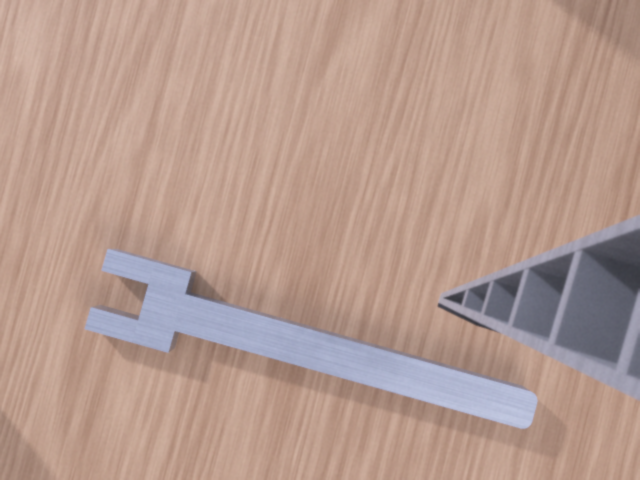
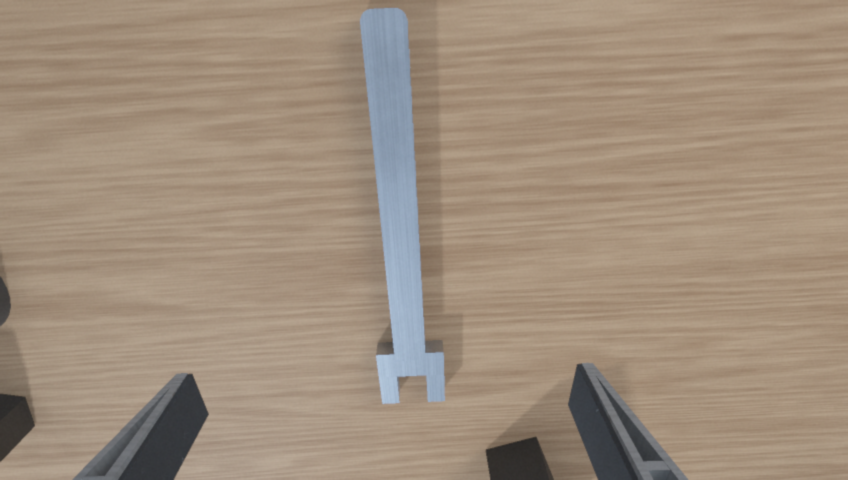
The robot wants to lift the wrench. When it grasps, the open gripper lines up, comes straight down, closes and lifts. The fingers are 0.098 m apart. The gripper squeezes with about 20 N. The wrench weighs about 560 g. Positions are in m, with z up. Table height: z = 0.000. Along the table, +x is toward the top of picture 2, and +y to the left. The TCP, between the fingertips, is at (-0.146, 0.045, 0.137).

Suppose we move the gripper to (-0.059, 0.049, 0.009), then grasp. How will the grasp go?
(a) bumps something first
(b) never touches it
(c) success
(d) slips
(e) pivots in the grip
e

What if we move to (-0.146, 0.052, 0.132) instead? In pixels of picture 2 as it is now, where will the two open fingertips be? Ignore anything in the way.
(183, 380) and (539, 371)

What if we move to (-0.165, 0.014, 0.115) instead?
(341, 379) and (630, 371)

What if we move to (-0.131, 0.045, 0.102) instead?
(240, 273) and (542, 265)

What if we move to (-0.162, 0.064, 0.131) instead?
(158, 417) and (490, 408)

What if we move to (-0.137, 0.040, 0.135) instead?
(216, 360) and (594, 351)

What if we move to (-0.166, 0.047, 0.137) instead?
(211, 443) and (550, 434)

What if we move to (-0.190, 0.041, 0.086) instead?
(293, 367) and (521, 361)
